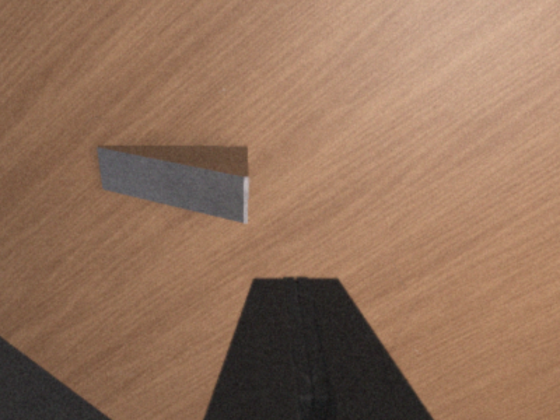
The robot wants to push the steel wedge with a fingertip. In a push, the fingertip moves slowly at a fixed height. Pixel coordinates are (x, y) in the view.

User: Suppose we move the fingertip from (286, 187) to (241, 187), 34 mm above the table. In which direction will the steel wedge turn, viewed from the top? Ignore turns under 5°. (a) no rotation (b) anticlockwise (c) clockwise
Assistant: a
